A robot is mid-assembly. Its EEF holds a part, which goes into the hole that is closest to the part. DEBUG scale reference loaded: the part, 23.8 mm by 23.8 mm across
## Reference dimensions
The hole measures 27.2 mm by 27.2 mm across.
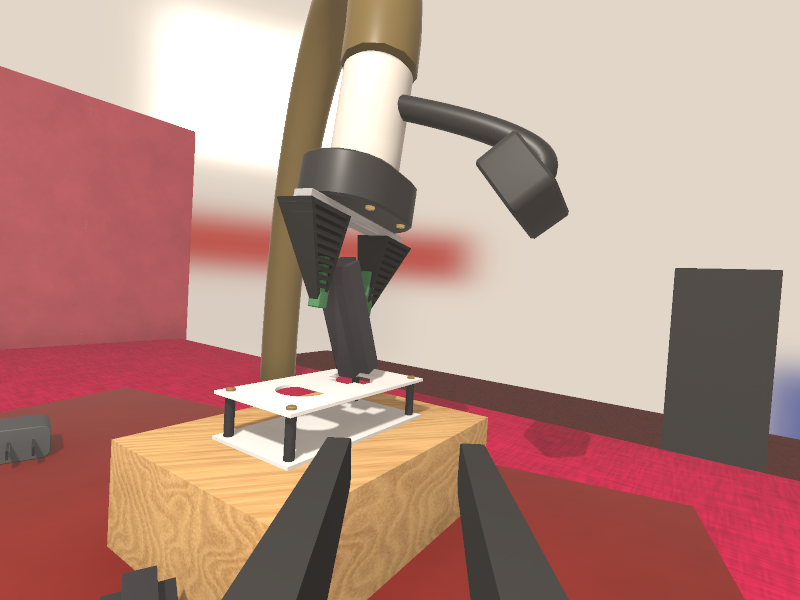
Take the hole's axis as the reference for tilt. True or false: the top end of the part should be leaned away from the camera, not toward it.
True
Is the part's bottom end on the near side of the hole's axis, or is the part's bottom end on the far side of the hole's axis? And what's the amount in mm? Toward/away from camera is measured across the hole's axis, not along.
Unclear from this view: probably between 2.0 mm to the near side and 10.0 mm to the far side. A closer look or another angle would help.
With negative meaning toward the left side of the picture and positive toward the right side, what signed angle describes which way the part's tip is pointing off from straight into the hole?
+13°
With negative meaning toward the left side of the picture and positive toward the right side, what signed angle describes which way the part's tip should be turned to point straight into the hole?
-13°
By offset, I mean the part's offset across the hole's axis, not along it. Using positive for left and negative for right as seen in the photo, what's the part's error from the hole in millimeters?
-2.0 mm
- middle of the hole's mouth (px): (353, 378)
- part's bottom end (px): (357, 367)
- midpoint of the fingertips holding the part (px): (341, 311)
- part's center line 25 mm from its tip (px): (349, 330)
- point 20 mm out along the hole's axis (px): (355, 345)
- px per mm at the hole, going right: 1.7
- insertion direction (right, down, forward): [-0.06, 1.00, 0.03]
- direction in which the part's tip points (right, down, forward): [0.14, 0.93, 0.34]
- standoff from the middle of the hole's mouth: 6.2 mm
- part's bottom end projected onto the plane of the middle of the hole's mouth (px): (356, 377)
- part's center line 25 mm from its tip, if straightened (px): (359, 326)
